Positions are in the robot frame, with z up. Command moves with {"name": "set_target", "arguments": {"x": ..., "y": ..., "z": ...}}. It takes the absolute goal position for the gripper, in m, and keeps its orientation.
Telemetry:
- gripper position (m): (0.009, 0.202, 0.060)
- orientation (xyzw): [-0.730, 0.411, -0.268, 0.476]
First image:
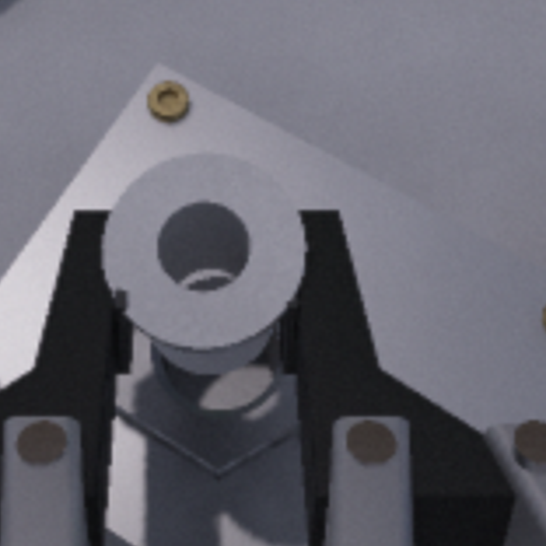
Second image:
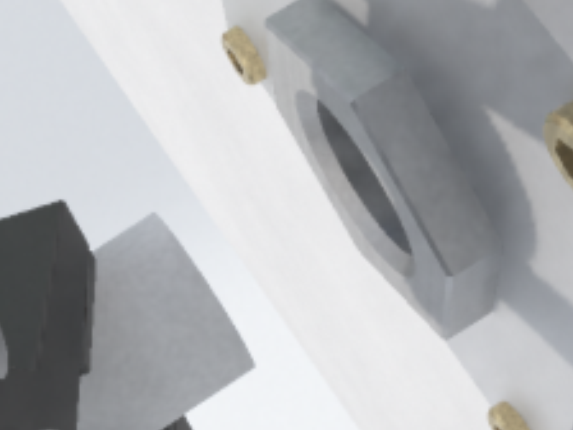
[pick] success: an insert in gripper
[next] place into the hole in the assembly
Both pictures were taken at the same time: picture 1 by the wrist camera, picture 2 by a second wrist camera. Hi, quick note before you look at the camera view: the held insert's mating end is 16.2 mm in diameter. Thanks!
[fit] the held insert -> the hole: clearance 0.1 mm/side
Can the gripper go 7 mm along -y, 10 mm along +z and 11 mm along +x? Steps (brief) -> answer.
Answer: Now at (0.009, 0.202, 0.060)
Move by (0.011, -0.007, 0.010)
x: 0.009 + 0.011 = 0.020
y: 0.202 - 0.007 = 0.195
z: 0.060 + 0.010 = 0.070
=> {"name": "set_target", "arguments": {"x": 0.020, "y": 0.195, "z": 0.070}}
